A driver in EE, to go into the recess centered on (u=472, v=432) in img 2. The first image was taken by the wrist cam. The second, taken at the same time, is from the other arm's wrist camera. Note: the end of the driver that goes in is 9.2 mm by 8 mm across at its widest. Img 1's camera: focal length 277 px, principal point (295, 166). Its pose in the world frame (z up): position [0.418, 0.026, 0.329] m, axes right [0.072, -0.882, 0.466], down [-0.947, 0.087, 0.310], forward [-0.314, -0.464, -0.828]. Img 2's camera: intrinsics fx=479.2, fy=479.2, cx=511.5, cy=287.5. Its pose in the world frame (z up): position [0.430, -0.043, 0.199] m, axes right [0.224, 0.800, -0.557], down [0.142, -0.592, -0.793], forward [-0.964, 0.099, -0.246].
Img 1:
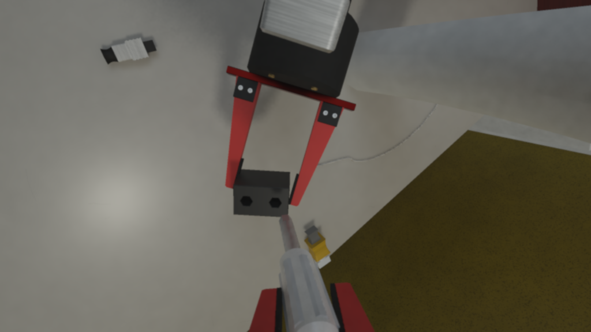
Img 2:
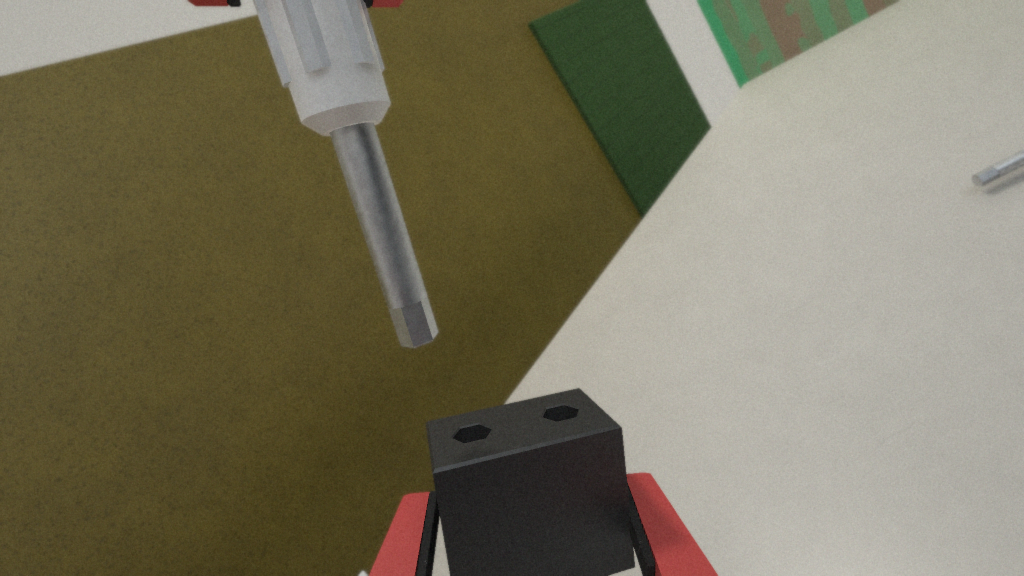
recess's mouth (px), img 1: (275, 202)
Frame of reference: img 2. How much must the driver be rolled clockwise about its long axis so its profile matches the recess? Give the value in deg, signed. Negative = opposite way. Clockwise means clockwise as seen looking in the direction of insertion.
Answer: 8.2
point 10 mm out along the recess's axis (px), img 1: (274, 208)
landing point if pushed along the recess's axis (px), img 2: (437, 439)
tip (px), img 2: (420, 340)
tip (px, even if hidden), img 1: (285, 219)
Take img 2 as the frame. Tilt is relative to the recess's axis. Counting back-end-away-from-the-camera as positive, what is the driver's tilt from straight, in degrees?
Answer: -3.5 degrees
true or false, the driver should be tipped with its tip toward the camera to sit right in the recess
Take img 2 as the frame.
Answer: true
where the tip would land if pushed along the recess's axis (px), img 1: (286, 203)
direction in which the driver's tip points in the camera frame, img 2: [0.24, 0.94, 0.25]
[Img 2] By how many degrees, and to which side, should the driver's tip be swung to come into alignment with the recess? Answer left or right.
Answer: 7.7 degrees, left
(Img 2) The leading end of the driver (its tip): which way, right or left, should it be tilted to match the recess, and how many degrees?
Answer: Left, 7.7°
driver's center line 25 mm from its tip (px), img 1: (289, 237)
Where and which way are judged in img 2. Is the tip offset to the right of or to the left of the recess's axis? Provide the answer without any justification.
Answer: left
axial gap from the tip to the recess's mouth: 25.0 mm
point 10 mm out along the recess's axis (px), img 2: (466, 394)
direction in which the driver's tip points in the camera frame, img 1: [-0.15, -0.27, 0.95]
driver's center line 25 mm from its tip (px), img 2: (387, 237)
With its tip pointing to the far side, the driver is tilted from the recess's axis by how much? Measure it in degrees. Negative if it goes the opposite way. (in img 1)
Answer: 3.5
